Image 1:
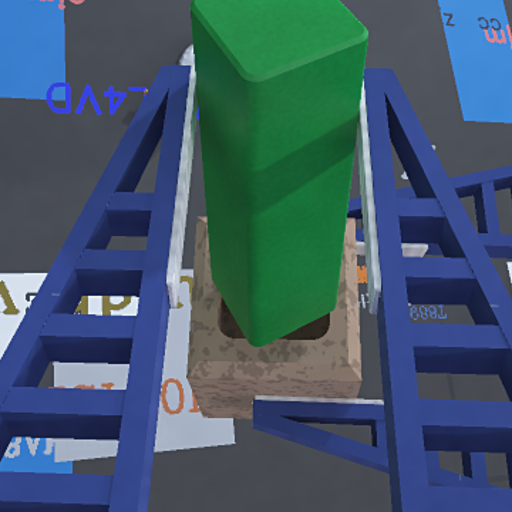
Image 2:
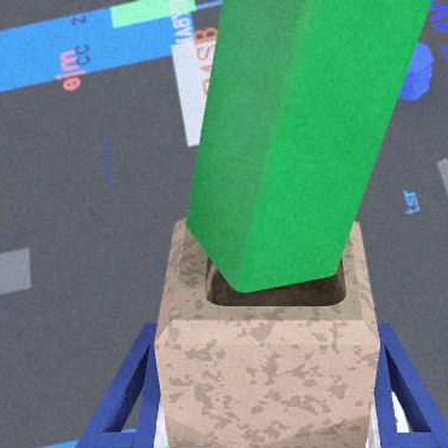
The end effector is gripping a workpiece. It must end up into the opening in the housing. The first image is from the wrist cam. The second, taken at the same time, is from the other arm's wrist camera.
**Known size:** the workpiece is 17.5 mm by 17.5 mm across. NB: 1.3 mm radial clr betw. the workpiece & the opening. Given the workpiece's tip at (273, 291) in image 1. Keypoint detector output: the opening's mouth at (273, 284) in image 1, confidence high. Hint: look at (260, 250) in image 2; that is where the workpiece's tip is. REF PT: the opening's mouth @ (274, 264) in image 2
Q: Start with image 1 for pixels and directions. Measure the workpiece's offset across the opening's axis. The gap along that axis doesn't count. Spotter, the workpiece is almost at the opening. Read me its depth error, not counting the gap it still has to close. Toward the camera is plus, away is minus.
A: +2 mm

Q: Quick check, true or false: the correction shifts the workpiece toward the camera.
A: False

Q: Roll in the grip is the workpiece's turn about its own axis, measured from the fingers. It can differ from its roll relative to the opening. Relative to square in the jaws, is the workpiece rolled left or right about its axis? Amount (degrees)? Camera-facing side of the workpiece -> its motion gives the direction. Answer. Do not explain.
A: right, 30°

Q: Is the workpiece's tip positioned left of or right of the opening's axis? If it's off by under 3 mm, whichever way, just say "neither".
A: neither

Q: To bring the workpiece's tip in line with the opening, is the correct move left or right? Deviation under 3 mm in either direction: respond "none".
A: none

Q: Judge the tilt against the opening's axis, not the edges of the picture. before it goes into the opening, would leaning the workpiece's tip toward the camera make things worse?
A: yes

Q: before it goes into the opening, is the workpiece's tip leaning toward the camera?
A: yes

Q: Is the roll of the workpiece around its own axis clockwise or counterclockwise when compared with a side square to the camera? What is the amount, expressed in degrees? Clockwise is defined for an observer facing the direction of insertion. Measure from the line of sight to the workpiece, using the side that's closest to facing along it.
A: counterclockwise, 30°

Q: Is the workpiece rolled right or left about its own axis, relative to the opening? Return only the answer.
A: right

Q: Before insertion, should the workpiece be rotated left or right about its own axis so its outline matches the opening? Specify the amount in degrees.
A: left, 30°

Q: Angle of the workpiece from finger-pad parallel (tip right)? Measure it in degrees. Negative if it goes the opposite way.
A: 0
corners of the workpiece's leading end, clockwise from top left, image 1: (212, 275), (289, 239), (336, 307), (254, 348)
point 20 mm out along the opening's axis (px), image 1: (272, 242)
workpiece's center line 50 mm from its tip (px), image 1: (276, 99)
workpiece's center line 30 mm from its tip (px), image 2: (312, 45)
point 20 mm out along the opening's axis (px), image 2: (275, 137)
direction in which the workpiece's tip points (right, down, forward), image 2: [-0.21, 0.70, 0.68]
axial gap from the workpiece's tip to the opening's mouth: 2 mm
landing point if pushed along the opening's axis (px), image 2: (260, 263)
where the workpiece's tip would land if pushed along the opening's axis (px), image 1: (273, 295)

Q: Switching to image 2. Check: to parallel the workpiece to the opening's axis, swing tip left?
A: no

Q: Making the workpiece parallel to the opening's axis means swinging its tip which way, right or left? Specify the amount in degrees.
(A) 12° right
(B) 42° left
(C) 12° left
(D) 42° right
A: A
